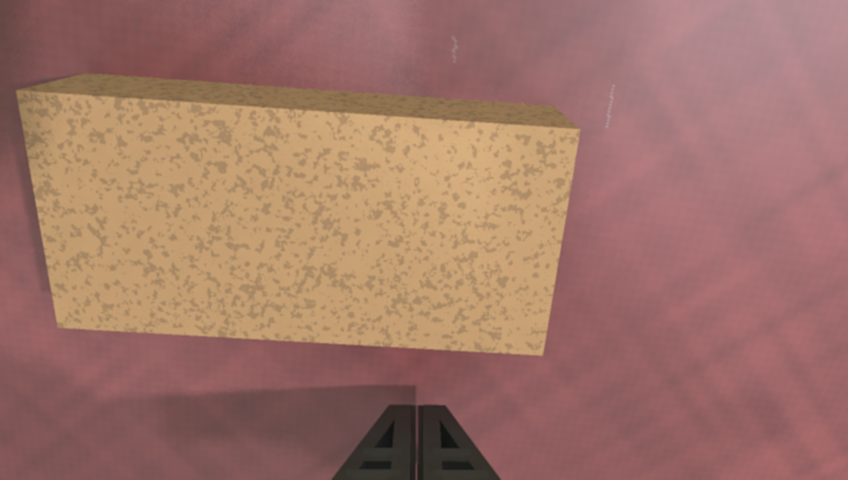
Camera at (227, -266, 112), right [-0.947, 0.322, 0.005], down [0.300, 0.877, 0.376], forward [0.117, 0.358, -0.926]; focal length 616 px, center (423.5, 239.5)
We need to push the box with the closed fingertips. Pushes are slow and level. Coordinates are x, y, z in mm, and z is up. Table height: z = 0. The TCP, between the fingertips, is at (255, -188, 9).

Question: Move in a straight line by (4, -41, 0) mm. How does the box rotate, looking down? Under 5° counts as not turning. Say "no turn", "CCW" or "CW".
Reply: no turn

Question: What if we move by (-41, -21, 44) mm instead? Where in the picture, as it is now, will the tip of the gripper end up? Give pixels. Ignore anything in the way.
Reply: (680, 444)
